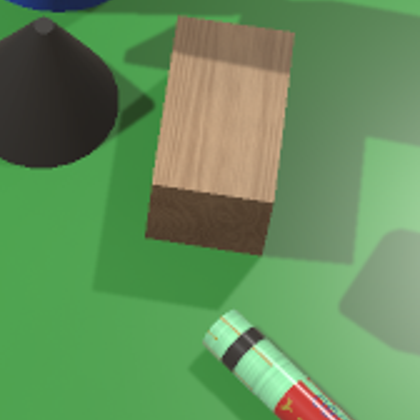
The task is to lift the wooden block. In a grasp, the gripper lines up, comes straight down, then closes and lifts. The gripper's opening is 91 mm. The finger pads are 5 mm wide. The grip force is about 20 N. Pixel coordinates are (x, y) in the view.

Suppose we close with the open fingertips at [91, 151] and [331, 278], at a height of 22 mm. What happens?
It slips out as the fingers close.
